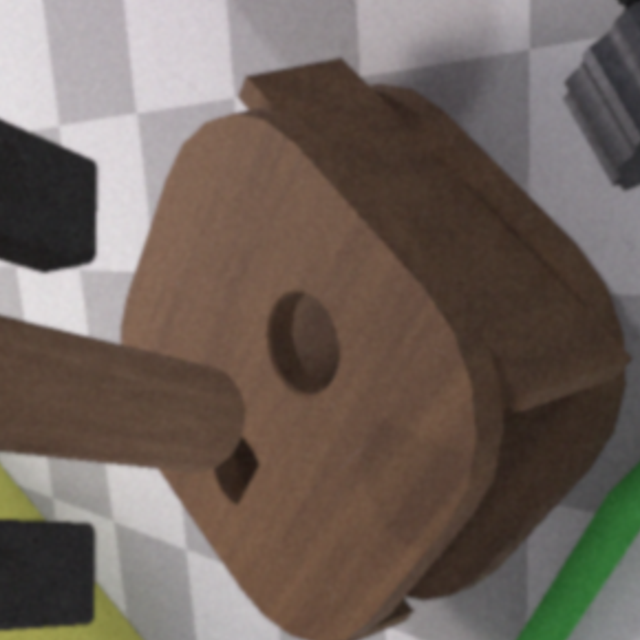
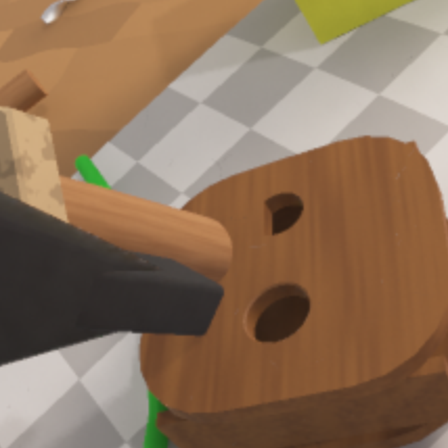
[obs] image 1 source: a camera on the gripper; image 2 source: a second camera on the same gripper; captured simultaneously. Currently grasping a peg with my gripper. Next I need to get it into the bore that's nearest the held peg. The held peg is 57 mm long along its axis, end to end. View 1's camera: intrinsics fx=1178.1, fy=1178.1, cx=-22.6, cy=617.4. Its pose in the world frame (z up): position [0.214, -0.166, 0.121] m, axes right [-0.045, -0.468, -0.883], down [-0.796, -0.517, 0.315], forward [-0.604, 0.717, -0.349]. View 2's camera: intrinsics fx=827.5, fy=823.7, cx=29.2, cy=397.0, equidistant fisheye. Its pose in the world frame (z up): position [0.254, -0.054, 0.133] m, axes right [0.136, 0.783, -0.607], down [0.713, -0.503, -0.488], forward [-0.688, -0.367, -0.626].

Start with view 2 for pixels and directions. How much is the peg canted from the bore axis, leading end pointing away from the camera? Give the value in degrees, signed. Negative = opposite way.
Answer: 26.4
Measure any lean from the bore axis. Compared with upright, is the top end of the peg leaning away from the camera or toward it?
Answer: toward
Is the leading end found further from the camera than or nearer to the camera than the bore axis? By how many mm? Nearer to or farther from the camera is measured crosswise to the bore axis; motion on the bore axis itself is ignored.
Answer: Further, 3.2 mm
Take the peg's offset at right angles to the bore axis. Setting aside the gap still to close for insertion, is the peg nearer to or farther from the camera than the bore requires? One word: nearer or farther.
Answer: farther
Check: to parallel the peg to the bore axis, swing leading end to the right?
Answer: No
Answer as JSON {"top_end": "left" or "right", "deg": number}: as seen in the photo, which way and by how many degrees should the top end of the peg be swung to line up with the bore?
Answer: {"top_end": "right", "deg": 17.9}
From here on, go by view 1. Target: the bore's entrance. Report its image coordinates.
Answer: (301, 344)
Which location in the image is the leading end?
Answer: (196, 419)
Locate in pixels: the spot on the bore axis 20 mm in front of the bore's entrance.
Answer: (166, 385)
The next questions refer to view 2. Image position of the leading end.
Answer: (199, 253)
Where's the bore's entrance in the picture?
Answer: (276, 312)
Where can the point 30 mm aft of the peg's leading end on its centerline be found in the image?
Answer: (91, 230)
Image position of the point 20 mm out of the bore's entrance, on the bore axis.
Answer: (225, 243)
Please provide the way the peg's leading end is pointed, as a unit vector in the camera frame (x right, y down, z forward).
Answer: [0.65, -0.04, 0.75]
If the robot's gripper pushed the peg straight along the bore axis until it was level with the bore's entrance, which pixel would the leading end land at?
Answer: (249, 316)
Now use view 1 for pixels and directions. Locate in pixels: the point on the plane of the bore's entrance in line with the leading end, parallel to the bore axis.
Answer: (325, 379)
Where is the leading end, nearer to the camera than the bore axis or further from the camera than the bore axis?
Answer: Nearer
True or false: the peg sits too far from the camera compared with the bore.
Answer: False
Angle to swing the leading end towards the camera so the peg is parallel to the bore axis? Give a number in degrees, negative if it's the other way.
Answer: 28.3
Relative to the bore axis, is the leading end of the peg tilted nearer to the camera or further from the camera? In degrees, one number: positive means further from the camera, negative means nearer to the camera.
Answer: 28.3
